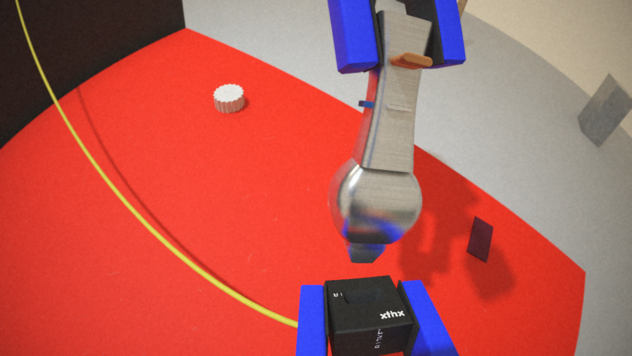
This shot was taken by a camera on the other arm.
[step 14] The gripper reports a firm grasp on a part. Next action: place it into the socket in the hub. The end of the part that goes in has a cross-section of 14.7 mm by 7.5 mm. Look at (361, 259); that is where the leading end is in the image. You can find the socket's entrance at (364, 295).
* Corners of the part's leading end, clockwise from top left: (348, 256), (370, 257), (373, 263), (351, 263)
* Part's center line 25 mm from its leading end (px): (374, 195)
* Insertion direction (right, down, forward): [0.00, 0.96, 0.29]
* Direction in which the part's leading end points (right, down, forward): [-0.12, 0.95, 0.27]
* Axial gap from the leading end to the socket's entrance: 11.4 mm
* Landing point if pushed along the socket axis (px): (358, 284)
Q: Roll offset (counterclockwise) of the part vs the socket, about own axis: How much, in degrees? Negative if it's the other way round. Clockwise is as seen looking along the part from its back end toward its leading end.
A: 0
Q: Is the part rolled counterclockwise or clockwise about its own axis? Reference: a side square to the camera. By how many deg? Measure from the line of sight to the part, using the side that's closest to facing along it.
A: Counterclockwise, 20°
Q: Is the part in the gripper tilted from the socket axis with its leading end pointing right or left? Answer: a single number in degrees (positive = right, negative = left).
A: -6
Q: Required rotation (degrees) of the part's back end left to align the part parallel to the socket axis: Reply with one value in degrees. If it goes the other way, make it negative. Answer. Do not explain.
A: 6
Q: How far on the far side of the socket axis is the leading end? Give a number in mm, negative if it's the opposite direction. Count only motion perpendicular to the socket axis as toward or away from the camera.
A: 6.6
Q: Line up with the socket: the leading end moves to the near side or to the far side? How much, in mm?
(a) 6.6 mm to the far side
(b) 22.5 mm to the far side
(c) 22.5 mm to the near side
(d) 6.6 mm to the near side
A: d
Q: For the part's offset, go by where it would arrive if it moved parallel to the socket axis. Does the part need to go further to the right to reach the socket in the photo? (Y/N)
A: Y
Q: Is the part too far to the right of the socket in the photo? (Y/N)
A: N
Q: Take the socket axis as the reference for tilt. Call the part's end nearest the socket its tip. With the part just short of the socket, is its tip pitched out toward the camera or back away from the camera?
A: Out toward the camera
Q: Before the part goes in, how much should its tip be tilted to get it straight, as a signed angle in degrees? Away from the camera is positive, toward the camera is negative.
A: +2°
